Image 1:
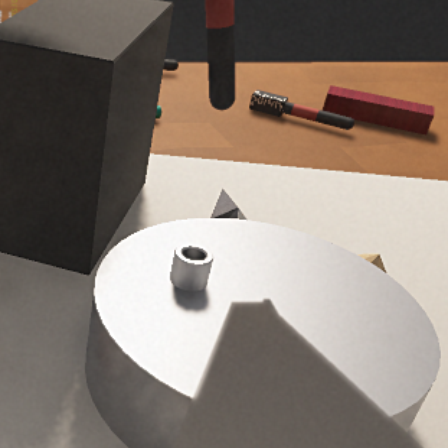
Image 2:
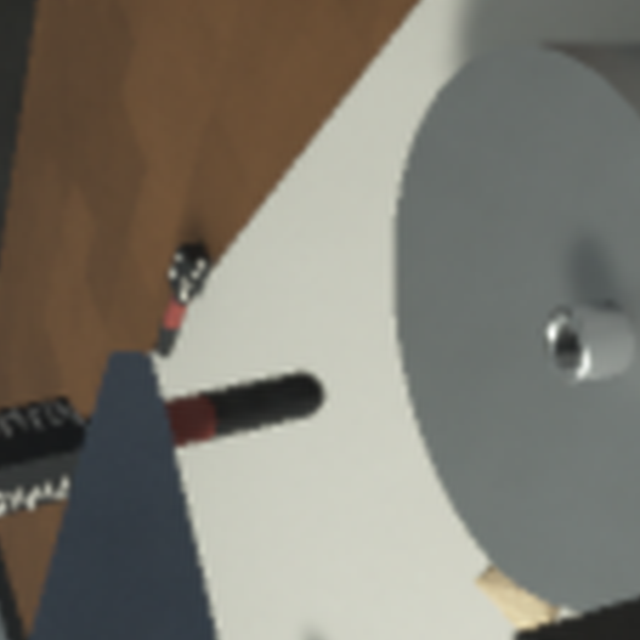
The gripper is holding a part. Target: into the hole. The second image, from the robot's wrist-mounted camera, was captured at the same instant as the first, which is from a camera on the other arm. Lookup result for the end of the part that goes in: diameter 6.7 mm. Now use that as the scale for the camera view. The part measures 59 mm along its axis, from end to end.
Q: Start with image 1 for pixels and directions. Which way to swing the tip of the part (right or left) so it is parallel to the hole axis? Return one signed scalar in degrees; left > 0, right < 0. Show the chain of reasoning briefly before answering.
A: Tip at (222,109)
20 mm back along its center line: (220,27)
If it were straight, that would be at (240,29)
The difference has a component of 20.0 px left
At about 4.18 px/mm, that's 20.0 / 4.18 = 4.8 mm
Its back end leans asin(4.8 / 20) = 14° that way, so its tip points right
=> 14
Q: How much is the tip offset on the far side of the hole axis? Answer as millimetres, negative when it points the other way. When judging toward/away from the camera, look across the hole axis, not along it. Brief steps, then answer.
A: Image 1: tip at (222,109), hole at (194,253)
Image 2: tip at (319,390), hole at (563,345)
Let g be the gap along the axis, d the offset away from image 1's camera, and s the offset to the right in image 1
s ≈ -0.7 mm
In image 1 it looks 37.5 mm out along the axis: 0.86 g + 0.52 d = 37.5
In image 2 it looks 0.5 mm across the axis (down is positive): 1.0 d + 0.04 s = 0.5
Solving: g = 43.3 mm, d = 0.5 mm
=> 0.5
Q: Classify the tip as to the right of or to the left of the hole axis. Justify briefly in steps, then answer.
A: Tip at (222,109), hole at (194,253)
Gap along the axis ≈ 43.4 mm
Pushed straight in, it lands at (191,251)
Its miss has a component of 2.6 px left
Scale that way ≈ 3.44 px/mm
Offset = 2.6 / 3.44 = 0.8 mm
=> Left
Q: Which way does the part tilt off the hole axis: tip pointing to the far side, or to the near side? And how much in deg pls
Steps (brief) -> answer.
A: If it were straight, the part would be seen about 70° from end-on
It's seen about 73° from end-on
Its back end leans 73 - 70 = 3° to the far side, so its tip points to the near side
=> Near side, 3°
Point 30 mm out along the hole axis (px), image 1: (214,159)
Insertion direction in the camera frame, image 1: [-0.07, 0.79, 0.60]
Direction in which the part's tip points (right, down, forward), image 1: [0.15, 0.85, 0.51]
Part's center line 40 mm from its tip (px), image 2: (77,445)
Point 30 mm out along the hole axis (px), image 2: (398,373)
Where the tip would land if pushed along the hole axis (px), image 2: (567,348)
